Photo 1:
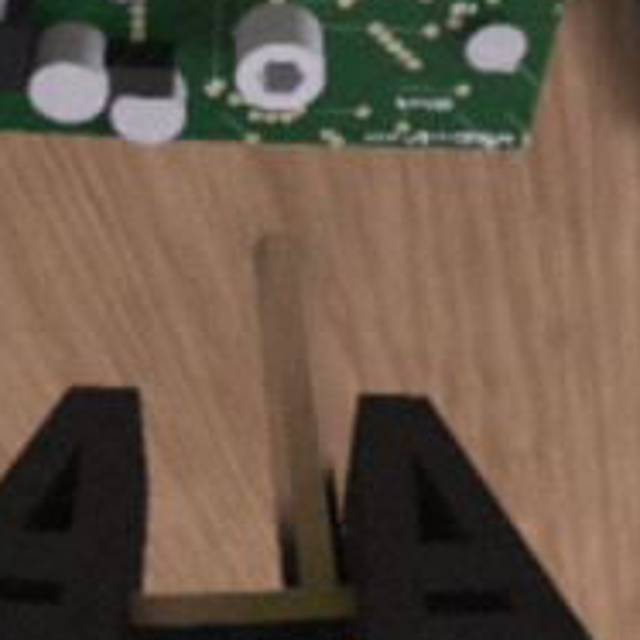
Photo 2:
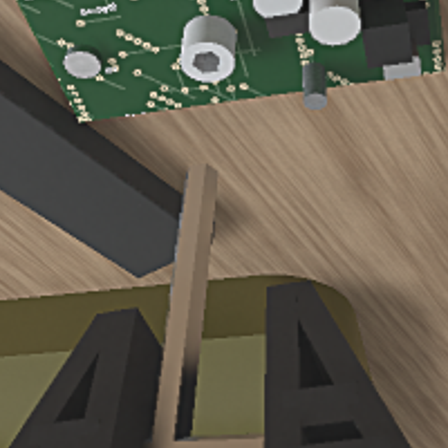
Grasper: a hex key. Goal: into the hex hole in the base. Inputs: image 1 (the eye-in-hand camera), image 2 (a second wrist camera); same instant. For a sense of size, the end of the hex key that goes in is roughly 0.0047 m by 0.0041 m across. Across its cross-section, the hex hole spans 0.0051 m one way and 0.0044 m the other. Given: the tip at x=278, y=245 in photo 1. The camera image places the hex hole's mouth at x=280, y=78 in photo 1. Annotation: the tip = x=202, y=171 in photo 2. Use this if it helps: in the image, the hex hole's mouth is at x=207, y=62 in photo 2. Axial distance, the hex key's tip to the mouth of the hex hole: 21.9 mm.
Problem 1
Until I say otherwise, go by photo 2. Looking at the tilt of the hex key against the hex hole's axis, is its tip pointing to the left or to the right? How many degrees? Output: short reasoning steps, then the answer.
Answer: Tip at x=202, y=171
30 mm back along its center line: x=174, y=400
If it were straight, that would be at x=182, y=394
The difference has a component of 7.0 px to the left
At about 9.25 px/mm, that's 7.0 / 9.25 = 0.8 mm
Its rear end leans asin(0.8 / 30) = 2° that way, so its tip points to the right
Answer: Right, 2 deg

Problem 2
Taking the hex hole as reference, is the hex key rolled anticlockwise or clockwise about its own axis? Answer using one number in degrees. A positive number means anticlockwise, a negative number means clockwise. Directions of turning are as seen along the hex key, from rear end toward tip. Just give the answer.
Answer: 3

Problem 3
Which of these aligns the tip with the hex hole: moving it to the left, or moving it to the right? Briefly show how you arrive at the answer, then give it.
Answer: Tip at x=202, y=171, hex hole at x=207, y=62
Gap along the axis ≈ 21.9 mm
Pushed straight in, it lands at x=212, y=61
Its miss has a component of 4.8 px to the right
Scale that way ≈ 6.28 px/mm
Offset = 4.8 / 6.28 = 0.8 mm
Answer: Left
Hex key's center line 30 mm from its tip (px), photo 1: x=311, y=543
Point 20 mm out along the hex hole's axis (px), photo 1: x=287, y=228
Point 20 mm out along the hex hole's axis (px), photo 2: x=197, y=161
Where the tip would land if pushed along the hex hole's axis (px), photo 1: x=271, y=78

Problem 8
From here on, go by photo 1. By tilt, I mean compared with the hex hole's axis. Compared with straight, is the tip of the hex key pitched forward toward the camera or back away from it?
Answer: The tip is pitched back away from the camera.
